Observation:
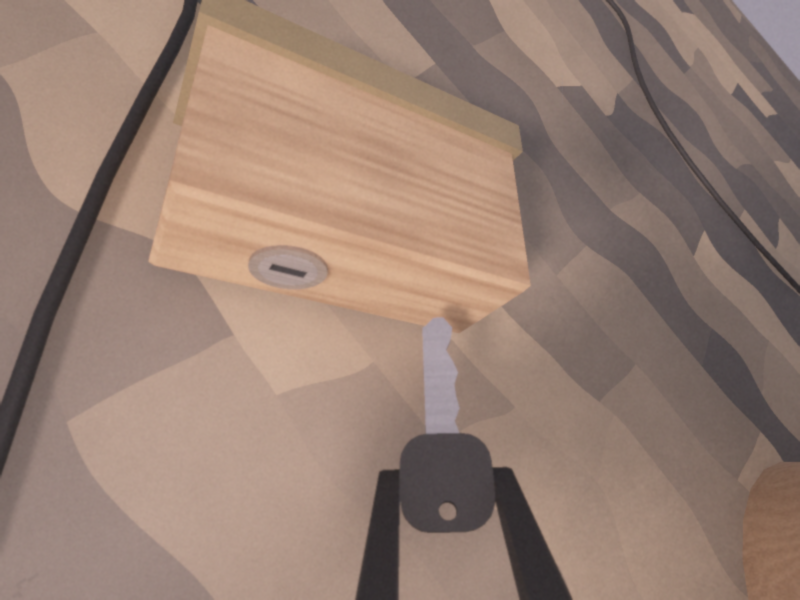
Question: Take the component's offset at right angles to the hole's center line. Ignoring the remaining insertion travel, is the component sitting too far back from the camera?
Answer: Yes.
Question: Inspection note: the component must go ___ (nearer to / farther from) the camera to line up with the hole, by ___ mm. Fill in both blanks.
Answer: Nearer to, 10 mm
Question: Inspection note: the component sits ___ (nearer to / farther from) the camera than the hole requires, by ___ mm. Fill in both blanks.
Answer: Farther from, 10 mm
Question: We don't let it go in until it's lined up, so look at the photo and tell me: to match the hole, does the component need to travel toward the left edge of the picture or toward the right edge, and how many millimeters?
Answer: Toward the left edge, 39 mm
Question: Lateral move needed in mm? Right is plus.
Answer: -39 mm
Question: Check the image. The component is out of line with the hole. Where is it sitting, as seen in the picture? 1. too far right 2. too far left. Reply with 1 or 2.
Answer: 1
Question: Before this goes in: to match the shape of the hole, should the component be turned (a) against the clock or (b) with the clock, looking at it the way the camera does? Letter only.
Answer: b
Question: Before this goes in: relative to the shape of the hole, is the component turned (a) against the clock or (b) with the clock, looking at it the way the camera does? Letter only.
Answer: a
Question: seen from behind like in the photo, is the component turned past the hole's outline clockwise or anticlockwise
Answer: anticlockwise
